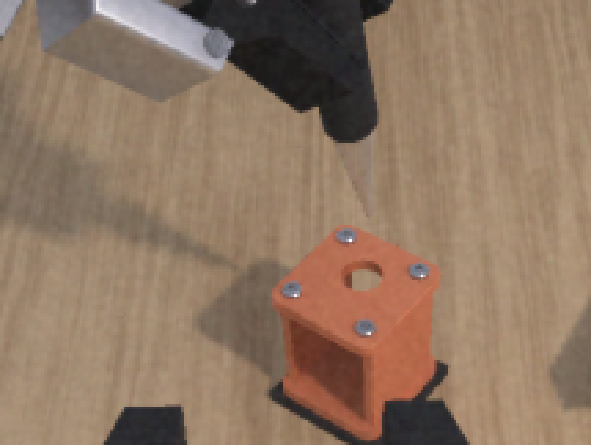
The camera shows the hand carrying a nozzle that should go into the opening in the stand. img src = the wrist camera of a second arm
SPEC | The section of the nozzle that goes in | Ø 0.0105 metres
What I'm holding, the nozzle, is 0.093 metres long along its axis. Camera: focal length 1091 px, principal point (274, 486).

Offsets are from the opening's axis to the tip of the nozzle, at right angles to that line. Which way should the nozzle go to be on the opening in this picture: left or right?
left

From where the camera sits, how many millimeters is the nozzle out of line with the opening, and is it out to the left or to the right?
2.5 mm, to the right

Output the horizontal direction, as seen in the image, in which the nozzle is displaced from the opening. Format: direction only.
right

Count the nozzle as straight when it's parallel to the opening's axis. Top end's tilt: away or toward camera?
toward

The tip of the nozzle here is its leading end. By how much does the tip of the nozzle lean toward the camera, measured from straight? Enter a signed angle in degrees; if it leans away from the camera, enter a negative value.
-15°

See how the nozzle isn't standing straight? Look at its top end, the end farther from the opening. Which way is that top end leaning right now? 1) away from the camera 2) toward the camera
2

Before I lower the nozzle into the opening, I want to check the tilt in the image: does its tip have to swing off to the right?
No
